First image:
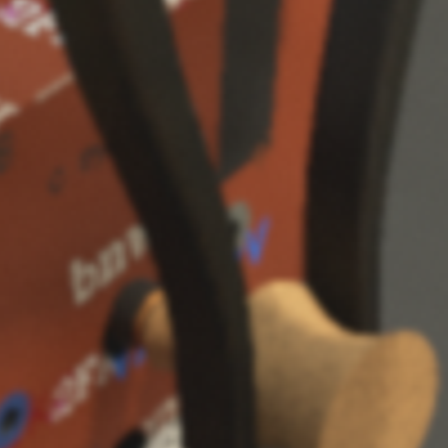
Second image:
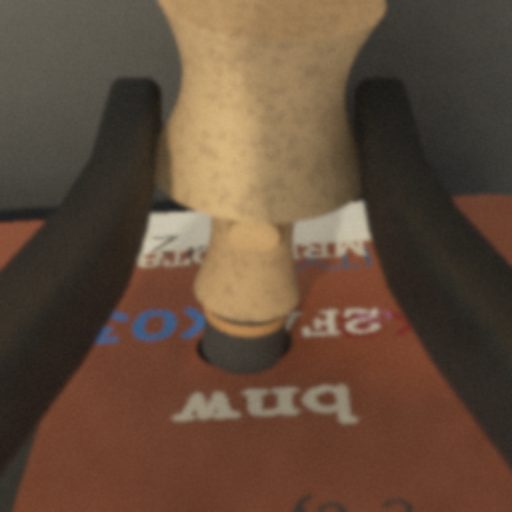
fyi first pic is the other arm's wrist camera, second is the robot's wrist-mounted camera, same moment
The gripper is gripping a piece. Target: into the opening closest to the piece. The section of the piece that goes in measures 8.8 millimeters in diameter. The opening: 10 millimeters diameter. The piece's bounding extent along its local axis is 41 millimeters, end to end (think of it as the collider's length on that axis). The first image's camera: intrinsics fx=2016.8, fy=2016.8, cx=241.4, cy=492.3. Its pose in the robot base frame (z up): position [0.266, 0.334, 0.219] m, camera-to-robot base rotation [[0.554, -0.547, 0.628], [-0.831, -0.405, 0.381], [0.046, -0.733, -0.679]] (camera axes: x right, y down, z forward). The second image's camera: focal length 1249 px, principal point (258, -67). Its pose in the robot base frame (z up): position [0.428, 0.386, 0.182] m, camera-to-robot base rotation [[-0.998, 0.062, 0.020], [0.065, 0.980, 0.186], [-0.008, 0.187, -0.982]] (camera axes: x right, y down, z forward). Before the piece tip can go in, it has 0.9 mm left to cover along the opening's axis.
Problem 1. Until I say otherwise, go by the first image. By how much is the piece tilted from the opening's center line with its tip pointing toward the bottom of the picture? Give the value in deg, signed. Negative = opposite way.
0

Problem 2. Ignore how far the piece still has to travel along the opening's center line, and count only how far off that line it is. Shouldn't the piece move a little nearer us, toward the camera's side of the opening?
No

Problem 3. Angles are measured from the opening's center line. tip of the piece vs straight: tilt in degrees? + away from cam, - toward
+11°
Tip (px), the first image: (131, 309)
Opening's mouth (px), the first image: (125, 323)
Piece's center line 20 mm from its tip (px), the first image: (247, 361)
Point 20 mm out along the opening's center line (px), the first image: (253, 382)
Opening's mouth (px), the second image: (244, 343)
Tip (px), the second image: (242, 349)
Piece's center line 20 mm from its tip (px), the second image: (255, 184)
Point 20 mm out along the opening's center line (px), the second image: (231, 170)
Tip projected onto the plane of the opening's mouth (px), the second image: (243, 357)
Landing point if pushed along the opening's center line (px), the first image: (126, 306)
